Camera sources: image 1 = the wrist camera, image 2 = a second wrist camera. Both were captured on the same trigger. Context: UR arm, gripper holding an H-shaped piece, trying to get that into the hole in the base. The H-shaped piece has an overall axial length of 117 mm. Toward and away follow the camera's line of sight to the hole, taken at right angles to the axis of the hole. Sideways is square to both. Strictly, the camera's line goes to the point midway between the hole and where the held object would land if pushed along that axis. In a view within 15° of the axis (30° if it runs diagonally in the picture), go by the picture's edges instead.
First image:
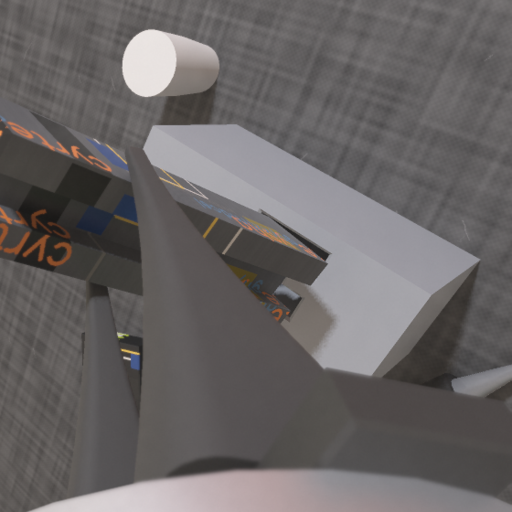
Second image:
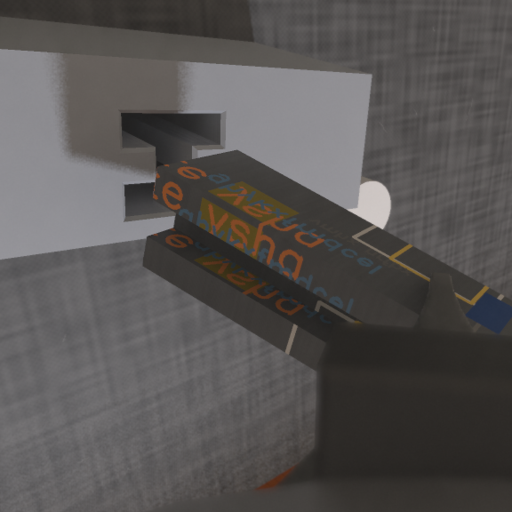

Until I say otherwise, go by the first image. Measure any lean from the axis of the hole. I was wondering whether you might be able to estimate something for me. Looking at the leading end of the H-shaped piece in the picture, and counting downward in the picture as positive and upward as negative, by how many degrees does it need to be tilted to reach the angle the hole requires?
-23.1°

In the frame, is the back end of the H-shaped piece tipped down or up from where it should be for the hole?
up

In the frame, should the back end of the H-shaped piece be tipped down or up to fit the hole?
down

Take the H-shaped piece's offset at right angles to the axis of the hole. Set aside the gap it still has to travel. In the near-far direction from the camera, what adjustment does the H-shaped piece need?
Move it farther from the camera.
